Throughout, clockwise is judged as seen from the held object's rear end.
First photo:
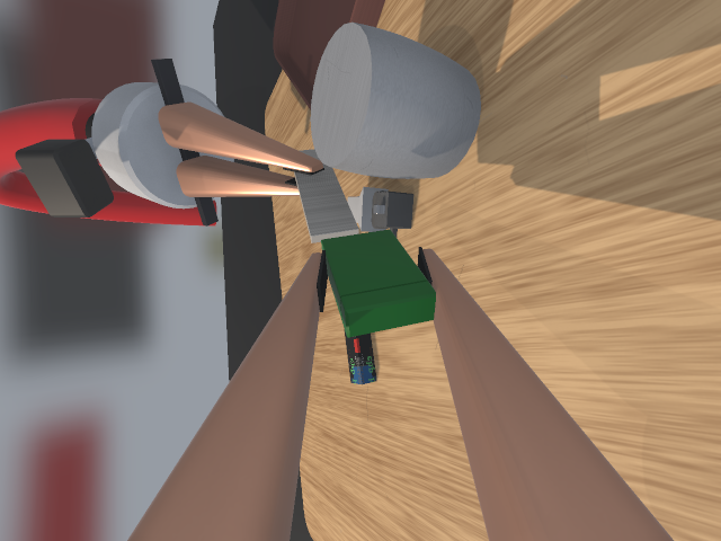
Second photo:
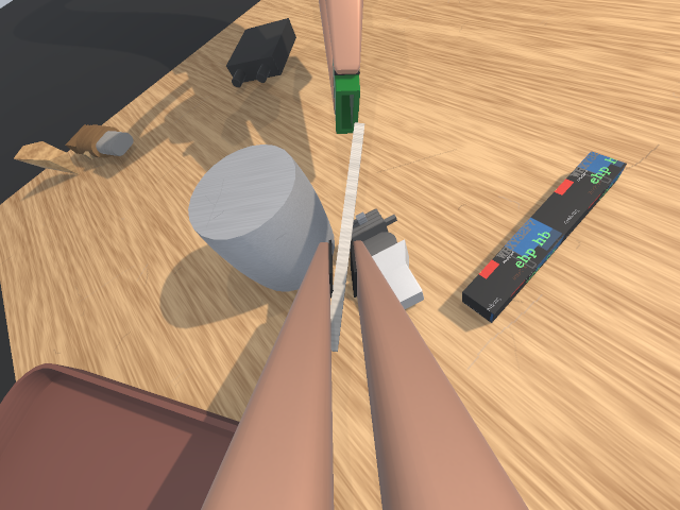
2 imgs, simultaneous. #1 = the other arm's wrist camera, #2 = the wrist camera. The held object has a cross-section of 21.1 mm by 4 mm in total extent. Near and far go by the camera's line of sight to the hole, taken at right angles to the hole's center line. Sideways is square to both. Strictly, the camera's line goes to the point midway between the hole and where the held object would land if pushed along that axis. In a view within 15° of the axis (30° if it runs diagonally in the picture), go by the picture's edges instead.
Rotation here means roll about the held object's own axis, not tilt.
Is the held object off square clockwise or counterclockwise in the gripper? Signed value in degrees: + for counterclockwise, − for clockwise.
0
